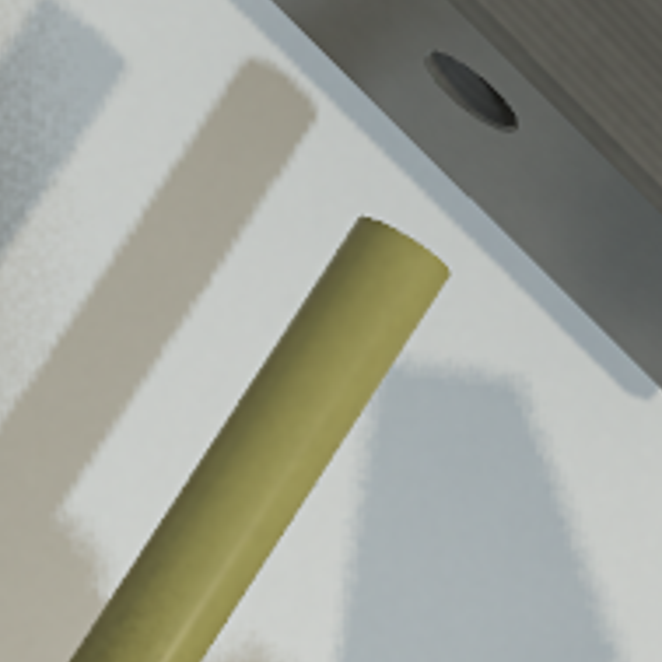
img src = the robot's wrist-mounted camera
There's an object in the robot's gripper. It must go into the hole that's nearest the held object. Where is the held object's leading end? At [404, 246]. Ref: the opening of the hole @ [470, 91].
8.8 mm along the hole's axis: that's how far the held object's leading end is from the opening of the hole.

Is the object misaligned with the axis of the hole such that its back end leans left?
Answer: no
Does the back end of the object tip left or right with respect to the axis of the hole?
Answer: right
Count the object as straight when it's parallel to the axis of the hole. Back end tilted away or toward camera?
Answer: away
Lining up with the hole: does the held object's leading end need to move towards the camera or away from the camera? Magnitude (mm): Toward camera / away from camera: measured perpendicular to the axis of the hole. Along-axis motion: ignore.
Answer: 0 mm
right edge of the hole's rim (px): [513, 127]
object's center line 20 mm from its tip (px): [195, 567]
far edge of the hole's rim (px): [459, 104]
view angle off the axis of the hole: 73 deg
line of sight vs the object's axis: 78 deg
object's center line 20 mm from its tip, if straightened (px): [152, 532]
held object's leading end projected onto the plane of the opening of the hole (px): [512, 123]
